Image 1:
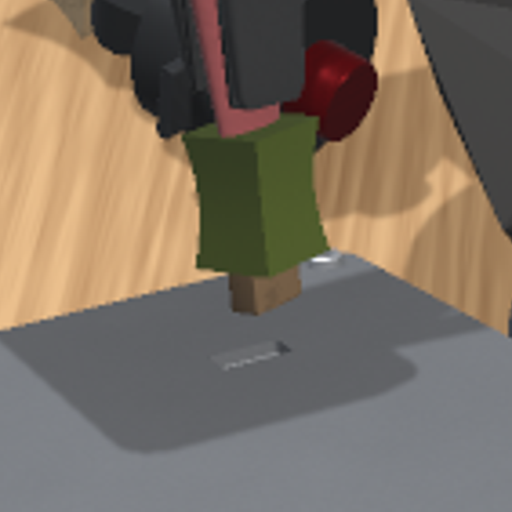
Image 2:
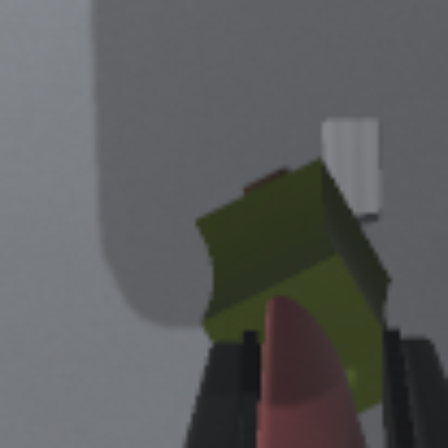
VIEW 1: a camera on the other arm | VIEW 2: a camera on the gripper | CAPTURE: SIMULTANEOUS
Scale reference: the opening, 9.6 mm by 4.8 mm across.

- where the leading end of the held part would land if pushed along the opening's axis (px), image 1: (272, 366)
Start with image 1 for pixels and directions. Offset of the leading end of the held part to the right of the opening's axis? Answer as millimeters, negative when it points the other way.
2.5
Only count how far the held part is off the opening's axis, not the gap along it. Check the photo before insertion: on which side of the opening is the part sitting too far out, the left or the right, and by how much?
The right, 2.5 mm
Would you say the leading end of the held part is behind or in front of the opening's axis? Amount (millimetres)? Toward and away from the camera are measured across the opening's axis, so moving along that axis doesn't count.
in front, 4.8 mm
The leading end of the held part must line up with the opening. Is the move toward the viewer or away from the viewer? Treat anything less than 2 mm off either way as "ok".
away
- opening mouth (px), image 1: (250, 353)
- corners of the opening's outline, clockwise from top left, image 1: (207, 357), (276, 339), (294, 350), (224, 368)
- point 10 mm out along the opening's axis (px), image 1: (244, 277)
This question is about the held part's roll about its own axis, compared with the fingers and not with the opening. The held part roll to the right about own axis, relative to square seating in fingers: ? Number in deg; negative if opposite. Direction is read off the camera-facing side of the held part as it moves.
26
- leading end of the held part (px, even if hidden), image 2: (288, 218)
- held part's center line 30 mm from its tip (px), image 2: (317, 415)
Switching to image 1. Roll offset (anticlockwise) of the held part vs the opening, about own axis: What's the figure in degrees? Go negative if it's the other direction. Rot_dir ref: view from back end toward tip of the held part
26
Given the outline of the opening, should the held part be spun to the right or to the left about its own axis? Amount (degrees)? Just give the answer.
left, 26°
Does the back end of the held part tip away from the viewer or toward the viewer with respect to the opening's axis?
away
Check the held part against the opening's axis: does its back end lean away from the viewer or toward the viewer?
away
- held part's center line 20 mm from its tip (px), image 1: (251, 140)
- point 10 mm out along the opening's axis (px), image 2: (356, 224)
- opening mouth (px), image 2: (351, 171)
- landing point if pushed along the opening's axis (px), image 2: (287, 176)
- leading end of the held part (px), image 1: (267, 303)
